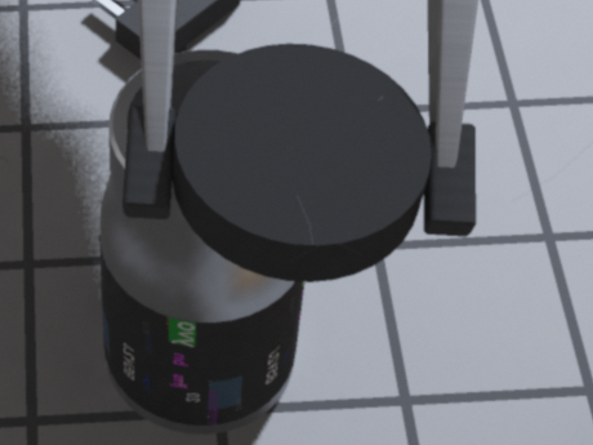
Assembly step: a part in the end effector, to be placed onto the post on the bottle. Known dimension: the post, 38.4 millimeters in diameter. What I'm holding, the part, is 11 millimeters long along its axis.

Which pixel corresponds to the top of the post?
(209, 122)
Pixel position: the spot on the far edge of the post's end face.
(216, 50)
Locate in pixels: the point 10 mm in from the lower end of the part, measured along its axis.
(302, 143)
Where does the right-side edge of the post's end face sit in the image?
(305, 129)
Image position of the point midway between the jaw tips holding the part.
(297, 221)
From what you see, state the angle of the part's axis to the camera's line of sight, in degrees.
38 degrees
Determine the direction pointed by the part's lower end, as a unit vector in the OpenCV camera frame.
[-0.02, 0.66, 0.75]
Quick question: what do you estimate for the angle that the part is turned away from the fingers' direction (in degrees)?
70 degrees
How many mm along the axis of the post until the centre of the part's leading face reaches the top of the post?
7.7 mm
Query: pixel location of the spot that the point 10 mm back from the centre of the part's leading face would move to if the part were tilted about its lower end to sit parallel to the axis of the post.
(300, 143)
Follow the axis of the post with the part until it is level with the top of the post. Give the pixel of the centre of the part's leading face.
(293, 203)
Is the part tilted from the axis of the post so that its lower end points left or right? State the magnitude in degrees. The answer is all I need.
left, 2 degrees
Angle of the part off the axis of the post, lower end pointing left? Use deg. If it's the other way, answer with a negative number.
+2
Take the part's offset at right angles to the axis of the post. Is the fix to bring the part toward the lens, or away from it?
Away from the lens, 17.6 mm.
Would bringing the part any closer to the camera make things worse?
Yes
